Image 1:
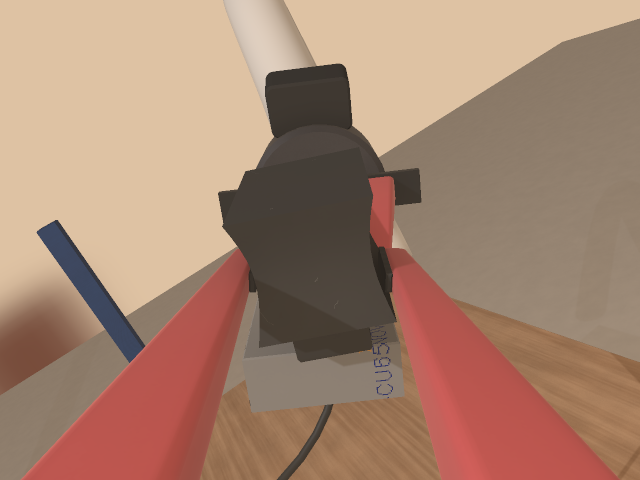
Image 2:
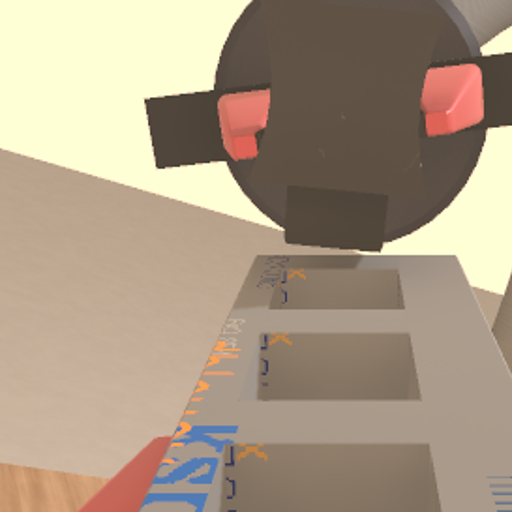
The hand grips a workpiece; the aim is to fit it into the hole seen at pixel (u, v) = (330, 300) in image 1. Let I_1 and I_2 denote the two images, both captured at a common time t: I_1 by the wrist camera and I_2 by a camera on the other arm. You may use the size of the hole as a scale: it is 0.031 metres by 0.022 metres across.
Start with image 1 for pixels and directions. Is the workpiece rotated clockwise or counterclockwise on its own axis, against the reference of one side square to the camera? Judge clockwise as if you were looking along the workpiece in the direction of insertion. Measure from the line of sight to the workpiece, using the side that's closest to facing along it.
clockwise
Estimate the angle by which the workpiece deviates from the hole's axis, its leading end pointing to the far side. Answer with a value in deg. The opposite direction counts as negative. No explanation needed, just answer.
+5
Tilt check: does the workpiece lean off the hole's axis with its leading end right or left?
right
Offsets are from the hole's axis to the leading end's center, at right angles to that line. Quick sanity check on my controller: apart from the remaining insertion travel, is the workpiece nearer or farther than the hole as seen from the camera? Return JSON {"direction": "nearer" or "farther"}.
{"direction": "nearer"}
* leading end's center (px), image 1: (334, 327)
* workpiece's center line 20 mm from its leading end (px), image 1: (318, 259)
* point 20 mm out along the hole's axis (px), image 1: (322, 238)
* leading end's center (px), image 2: (335, 241)
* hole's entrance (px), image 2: (338, 287)
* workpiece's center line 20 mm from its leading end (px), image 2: (344, 134)
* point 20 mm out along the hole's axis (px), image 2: (337, 169)
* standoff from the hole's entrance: 3.5 mm
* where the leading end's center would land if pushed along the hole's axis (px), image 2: (335, 259)
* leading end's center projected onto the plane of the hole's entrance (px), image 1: (335, 339)
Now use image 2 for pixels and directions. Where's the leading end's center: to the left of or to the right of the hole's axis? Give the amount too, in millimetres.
0.5 mm left
